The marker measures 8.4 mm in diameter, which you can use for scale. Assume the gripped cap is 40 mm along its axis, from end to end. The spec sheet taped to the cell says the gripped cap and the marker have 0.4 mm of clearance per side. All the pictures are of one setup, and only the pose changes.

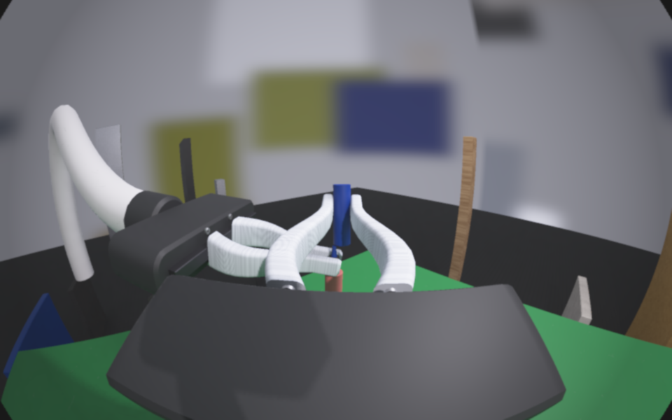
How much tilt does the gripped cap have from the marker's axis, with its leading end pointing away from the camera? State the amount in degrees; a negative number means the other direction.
-5
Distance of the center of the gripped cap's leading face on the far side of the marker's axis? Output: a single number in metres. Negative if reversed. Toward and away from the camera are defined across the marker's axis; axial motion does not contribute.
0.003
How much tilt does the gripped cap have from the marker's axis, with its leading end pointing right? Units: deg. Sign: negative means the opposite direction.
2
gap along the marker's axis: 0.001 m

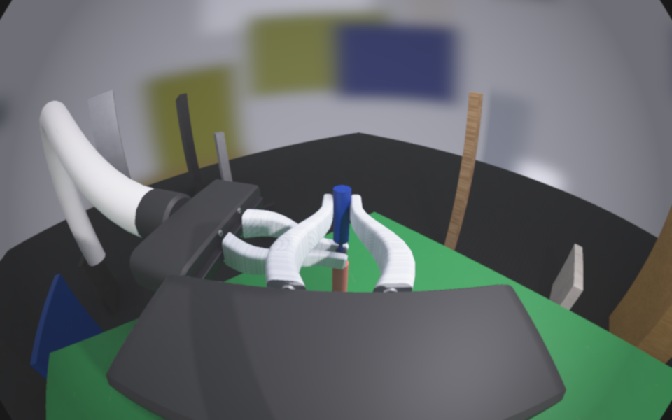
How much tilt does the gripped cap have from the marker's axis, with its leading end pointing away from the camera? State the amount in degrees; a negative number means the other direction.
0
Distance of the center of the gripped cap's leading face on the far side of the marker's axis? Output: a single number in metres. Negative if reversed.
0.000
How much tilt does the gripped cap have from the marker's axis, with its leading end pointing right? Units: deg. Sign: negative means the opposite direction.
0
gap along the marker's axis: 0.002 m

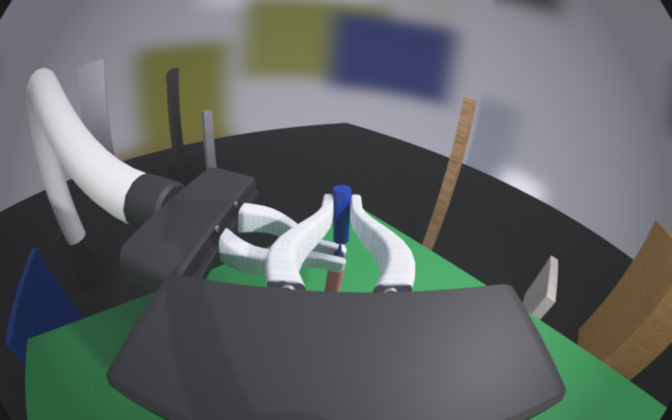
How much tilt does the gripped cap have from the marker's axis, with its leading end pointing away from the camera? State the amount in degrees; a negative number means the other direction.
-2
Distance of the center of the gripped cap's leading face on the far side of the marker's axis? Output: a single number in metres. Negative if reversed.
0.002
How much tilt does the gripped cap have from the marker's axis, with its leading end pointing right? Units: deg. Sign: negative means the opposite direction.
7
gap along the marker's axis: 0.004 m

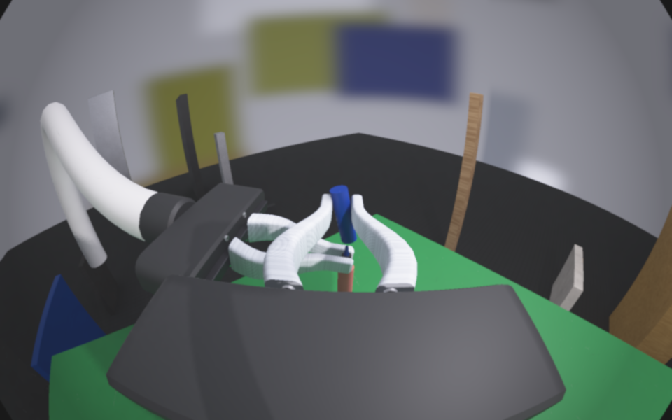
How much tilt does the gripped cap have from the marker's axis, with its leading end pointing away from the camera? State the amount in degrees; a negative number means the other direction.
2
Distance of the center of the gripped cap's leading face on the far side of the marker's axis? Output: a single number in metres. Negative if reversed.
0.001
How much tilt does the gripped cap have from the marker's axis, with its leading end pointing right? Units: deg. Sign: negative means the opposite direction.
12
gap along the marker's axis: 0.006 m

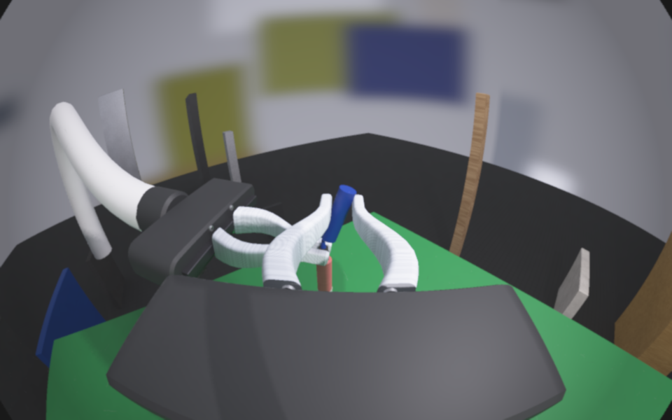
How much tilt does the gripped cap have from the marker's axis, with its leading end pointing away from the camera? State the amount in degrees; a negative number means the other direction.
1
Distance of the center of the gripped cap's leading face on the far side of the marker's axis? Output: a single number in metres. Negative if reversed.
-0.007
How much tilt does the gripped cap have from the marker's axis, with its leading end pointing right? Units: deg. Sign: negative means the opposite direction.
-19
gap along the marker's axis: 0.005 m

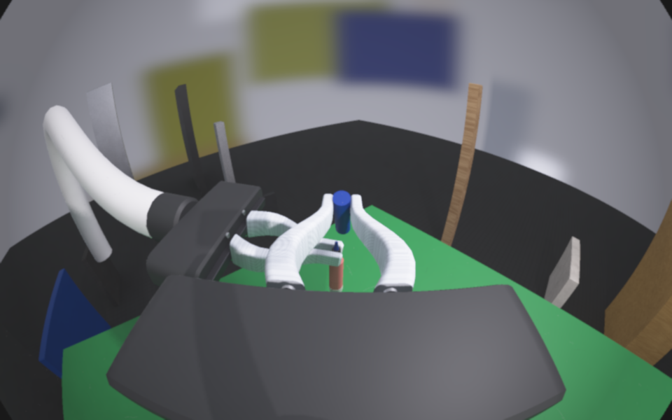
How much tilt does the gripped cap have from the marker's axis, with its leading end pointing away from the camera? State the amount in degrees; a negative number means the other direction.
26
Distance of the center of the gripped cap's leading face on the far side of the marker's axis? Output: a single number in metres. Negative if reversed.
0.000
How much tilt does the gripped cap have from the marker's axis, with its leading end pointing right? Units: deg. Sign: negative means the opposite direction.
3
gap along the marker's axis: 0.014 m

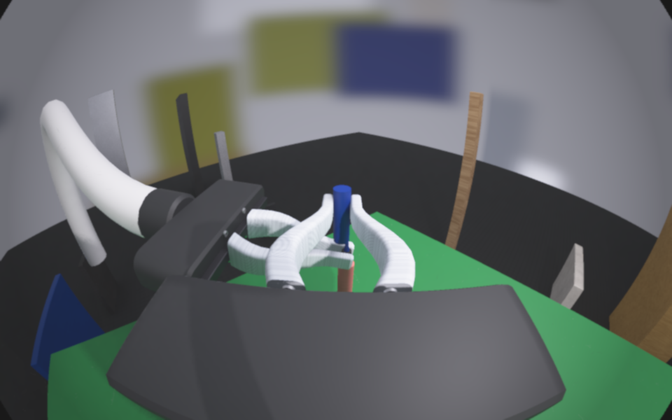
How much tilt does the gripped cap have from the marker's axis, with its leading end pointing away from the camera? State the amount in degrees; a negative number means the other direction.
0
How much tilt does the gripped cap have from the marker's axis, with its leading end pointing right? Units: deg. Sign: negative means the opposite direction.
1
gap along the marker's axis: 0.002 m

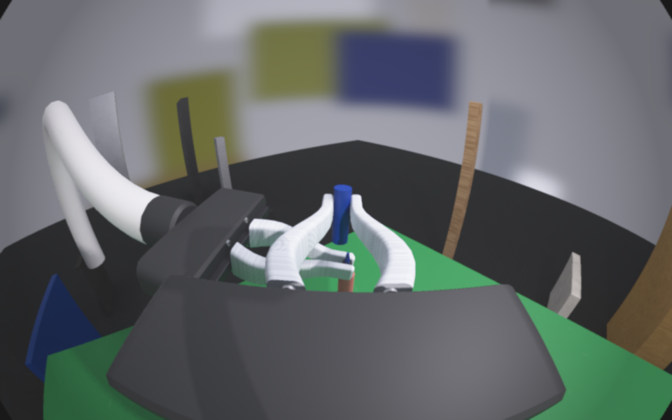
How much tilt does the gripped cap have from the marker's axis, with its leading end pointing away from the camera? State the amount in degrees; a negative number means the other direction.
-2
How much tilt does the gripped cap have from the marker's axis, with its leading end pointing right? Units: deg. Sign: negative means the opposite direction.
-1
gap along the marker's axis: 0.011 m
